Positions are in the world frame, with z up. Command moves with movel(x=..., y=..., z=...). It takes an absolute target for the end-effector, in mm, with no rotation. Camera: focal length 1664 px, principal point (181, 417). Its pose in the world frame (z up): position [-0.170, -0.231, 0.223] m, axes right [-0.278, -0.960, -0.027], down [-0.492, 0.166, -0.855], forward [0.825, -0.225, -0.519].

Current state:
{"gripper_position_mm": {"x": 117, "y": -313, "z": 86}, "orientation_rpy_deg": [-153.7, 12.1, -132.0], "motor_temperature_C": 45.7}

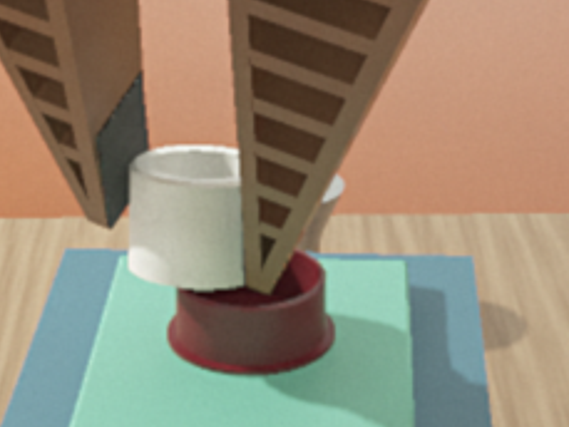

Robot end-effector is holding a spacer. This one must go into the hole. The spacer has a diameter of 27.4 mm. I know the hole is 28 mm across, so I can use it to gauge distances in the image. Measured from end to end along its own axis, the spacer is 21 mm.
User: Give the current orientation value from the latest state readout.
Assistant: [-153.7, 12.1, -132.0]

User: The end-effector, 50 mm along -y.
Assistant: movel(x=117, y=-363, z=86)

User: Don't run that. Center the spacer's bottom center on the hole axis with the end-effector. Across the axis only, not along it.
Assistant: movel(x=116, y=-324, z=86)
